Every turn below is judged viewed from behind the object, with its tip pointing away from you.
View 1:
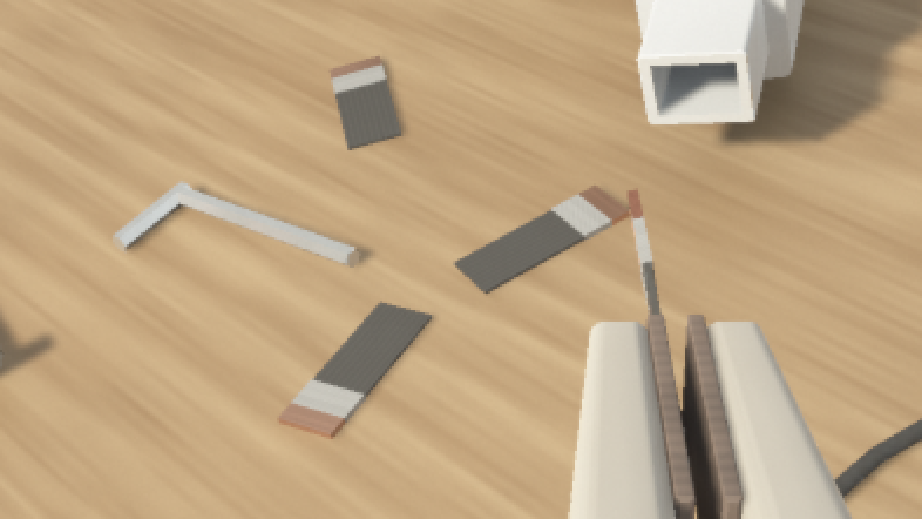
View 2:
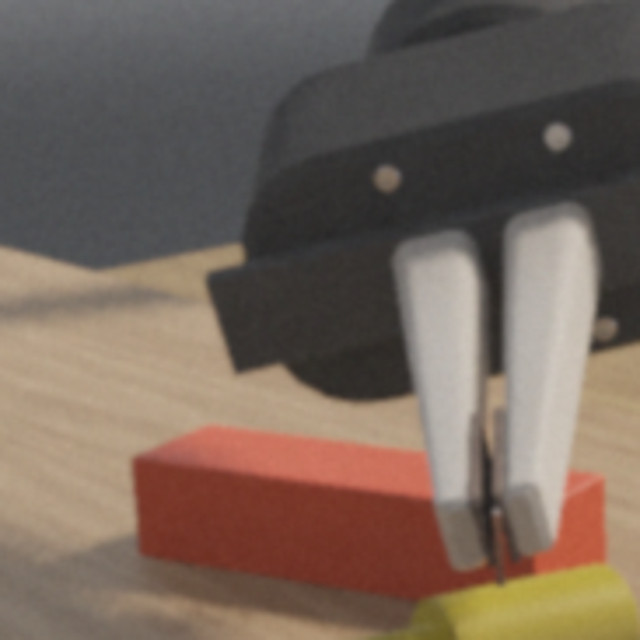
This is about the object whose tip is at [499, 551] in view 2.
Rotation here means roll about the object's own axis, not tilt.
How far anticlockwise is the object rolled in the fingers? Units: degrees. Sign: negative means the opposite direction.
9.3
